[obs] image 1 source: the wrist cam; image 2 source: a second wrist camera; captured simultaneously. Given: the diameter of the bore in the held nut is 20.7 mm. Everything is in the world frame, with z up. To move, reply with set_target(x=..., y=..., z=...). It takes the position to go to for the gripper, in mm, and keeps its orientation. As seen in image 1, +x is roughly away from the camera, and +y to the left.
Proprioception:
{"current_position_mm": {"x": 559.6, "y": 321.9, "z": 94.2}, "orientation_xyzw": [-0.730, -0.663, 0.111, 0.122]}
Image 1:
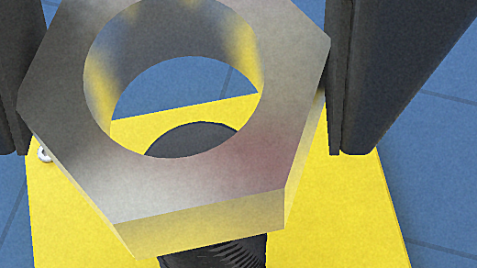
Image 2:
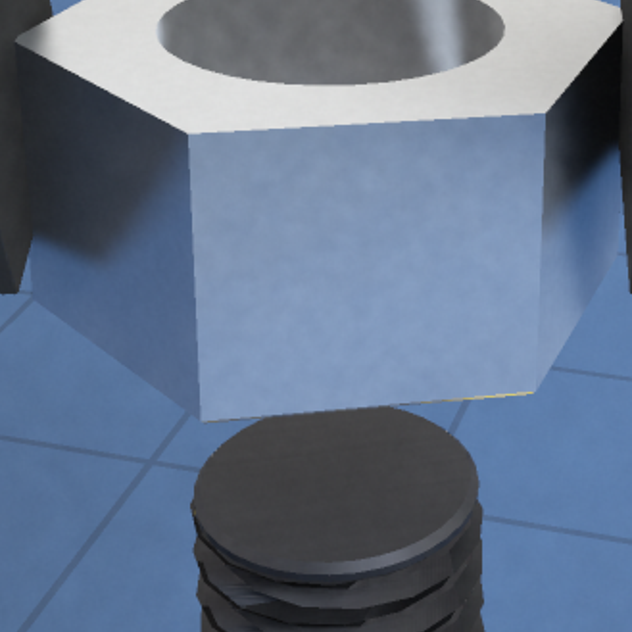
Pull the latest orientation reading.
[-0.730, -0.663, 0.111, 0.122]
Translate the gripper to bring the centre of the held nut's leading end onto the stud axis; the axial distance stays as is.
set_target(x=558.2, y=321.4, z=94.2)
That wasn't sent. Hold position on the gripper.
set_target(x=559.6, y=321.9, z=94.2)
